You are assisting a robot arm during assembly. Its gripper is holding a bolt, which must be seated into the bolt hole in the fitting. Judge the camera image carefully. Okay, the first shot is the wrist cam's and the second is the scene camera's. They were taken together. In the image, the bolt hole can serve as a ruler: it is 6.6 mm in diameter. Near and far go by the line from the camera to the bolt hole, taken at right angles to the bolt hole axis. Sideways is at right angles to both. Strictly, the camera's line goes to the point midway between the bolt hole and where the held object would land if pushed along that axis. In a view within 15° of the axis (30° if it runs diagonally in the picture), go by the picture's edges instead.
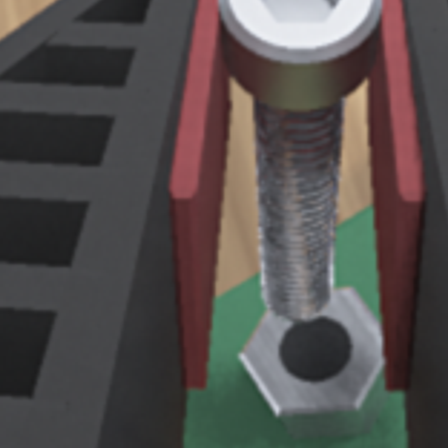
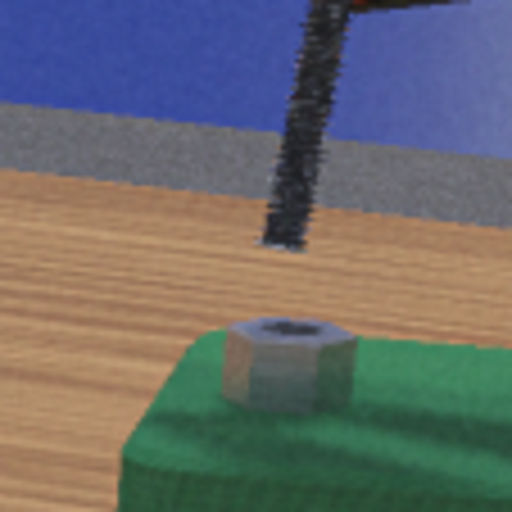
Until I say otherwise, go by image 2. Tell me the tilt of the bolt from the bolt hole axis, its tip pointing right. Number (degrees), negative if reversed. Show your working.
Tip at [281, 250]
20 mm back along its center line: [320, 58]
If it were straight, that would be at [298, 57]
The difference has a component of 21.1 px right
At about 9.68 px/mm, that's 21.1 / 9.68 = 2.2 mm
Its upper end leans asin(2.2 / 20) = 6° that way, so its tip points left
Answer: -6

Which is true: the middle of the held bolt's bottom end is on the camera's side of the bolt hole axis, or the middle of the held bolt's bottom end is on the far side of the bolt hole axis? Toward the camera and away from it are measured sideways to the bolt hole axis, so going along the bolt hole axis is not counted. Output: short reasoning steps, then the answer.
Image 2: tip at [281, 250], bolt hole at [292, 328]
Image 1: tip at [296, 292], bolt hole at [315, 348]
Let g be the gap along the axis, d the offset away from image 2's camera, and s the offset to the right in image 2
s ≈ -1.9 mm
In image 2 it looks 8.1 mm out along the axis: 0.98 g + 0.2 d = 8.1
In image 1 it looks 0.6 mm across the axis (right is positive): 0.97 d + 0.24 s = 0.6
Solving: g = 8.0 mm, d = 1.1 mm
Answer: Far side

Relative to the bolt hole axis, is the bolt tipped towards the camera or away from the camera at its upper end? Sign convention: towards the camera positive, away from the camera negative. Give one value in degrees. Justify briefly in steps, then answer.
If it were straight, the bolt would be seen about 80° from end-on
It's seen about 88° from end-on
Its upper end leans 88 - 80 = 8° away from the camera, so its tip points towards the camera
Answer: -8
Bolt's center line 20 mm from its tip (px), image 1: [298, 181]
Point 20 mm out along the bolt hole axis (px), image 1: [272, 255]
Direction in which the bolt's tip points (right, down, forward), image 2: [-0.16, 0.95, 0.27]
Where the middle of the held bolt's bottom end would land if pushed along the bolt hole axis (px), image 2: [274, 325]
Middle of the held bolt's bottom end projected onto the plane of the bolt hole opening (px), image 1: [312, 327]

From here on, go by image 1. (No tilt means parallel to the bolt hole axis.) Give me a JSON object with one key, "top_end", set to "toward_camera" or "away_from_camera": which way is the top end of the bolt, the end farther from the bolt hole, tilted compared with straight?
{"top_end": "toward_camera"}

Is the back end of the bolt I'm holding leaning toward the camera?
Yes.
